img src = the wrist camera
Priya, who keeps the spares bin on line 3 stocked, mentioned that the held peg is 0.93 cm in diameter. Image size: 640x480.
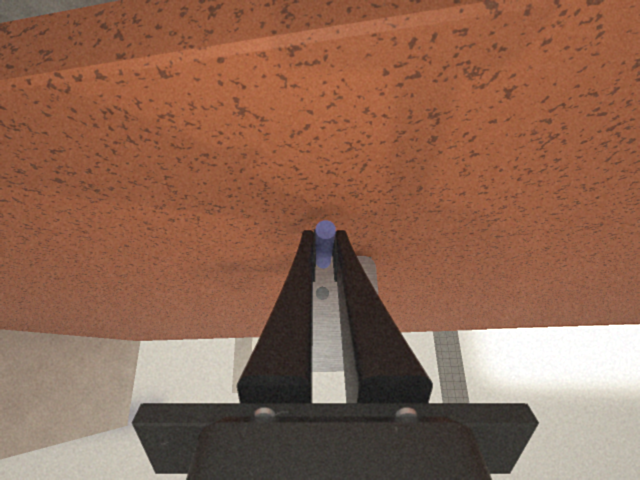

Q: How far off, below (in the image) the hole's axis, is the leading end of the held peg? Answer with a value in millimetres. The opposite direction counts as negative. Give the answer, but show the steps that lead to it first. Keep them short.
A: Tip at [323, 261], hole at [322, 293]
Gap along the axis ≈ 43.1 mm
Pushed straight in, it lands at [321, 278]
Its miss has a component of 15.2 px toward the top of the picture
Scale that way ≈ 1.36 px/mm
Offset = 15.2 / 1.36 = 11.2 mm
=> -11.2
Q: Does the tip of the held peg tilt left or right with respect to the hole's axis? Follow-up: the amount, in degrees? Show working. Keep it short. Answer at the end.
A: Tip at [323, 261]
50 mm back along its center line: [325, 229]
If it were straight, that would be at [325, 229]
The difference has a component of 0.0 px left
At about 2.16 px/mm, that's 0.0 / 2.16 = 0.0 mm
Its back end leans asin(0.0 / 50) = 0° that way
=> 0°
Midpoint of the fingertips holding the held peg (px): [324, 242]
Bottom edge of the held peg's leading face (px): [323, 268]
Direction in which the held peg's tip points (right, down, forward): [0.00, 0.35, 0.94]
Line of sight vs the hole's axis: 11°
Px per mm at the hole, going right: 1.4
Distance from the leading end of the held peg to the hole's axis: 11.1 mm
